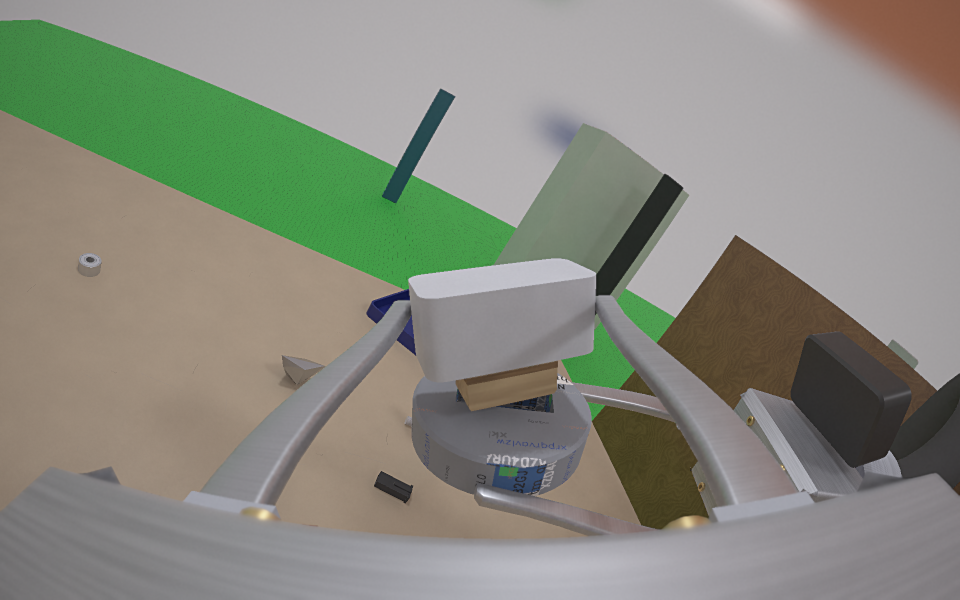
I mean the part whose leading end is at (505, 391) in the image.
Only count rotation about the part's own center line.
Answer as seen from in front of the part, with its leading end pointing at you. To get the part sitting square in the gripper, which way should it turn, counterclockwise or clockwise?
Counterclockwise

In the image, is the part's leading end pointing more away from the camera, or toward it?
Away
